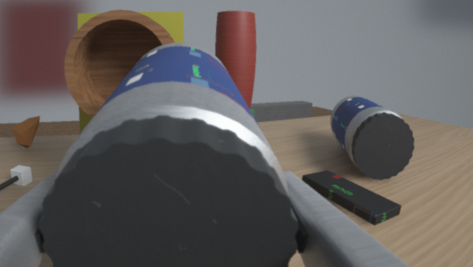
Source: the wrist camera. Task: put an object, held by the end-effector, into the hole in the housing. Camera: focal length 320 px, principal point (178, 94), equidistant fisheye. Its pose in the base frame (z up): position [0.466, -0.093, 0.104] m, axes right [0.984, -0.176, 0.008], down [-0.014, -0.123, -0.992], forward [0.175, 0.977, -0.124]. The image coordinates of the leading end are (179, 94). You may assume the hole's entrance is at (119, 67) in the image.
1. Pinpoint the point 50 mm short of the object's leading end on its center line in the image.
(176, 126)

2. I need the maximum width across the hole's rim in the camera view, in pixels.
97 px

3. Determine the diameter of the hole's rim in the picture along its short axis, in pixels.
94 px

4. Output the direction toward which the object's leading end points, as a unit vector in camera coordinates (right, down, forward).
[0.02, -0.28, 0.96]

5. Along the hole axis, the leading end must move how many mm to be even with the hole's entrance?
Hard to tell from nearly end-on: probably 14 to 36 mm. A look from the side would help.

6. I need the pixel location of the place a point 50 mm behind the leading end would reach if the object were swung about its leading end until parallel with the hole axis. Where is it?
(180, 109)

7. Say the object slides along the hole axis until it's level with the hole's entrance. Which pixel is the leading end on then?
(179, 91)

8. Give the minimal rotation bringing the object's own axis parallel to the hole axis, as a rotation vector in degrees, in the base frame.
[-9, 2, 2]

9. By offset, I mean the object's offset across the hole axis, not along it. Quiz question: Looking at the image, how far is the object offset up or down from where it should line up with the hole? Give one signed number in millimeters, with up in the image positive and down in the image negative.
-15.3 mm

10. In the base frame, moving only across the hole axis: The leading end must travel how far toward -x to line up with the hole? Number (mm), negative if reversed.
38.2

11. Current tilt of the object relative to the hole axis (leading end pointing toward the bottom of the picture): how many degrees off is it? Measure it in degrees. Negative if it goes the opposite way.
-9

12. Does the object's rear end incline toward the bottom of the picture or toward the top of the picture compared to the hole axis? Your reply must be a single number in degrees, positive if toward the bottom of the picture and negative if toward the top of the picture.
9

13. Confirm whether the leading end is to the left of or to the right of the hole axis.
right

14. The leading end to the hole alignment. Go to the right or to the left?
left

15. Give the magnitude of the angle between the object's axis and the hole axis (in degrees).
9°
